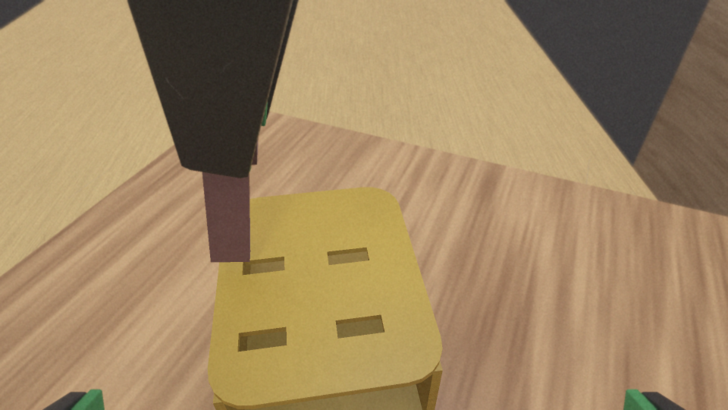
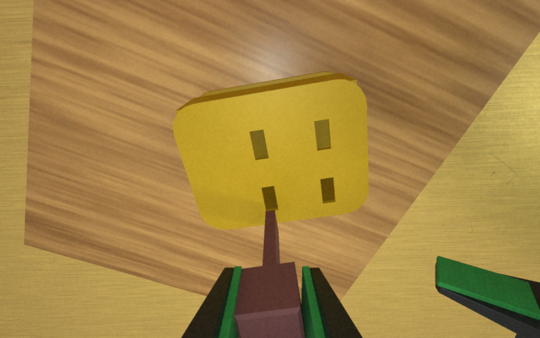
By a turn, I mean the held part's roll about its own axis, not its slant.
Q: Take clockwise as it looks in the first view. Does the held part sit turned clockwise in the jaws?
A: No
